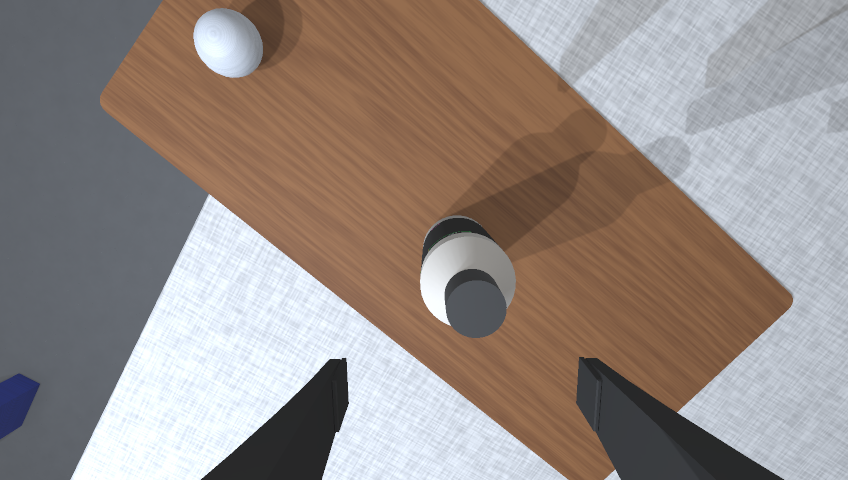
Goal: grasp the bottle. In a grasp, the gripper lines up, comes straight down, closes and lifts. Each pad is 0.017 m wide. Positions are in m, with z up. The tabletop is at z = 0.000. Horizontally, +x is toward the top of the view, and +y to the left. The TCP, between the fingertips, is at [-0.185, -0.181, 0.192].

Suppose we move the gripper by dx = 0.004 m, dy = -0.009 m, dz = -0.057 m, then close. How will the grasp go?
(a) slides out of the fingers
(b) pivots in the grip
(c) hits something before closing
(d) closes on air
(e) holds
e

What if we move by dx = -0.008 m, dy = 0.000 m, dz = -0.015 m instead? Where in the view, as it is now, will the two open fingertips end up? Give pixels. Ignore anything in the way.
[356, 379] and [561, 379]

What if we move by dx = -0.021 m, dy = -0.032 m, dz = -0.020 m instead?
[441, 402] and [637, 402]

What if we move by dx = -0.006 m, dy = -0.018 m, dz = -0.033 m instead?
[407, 353] and [591, 353]

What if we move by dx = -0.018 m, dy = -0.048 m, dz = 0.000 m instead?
[490, 430] and [716, 430]

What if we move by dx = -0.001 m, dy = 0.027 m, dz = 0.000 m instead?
[266, 383] and [494, 382]

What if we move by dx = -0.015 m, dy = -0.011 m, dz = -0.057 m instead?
[396, 347] and [555, 346]

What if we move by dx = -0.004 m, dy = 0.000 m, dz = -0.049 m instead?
[369, 332] and [537, 331]
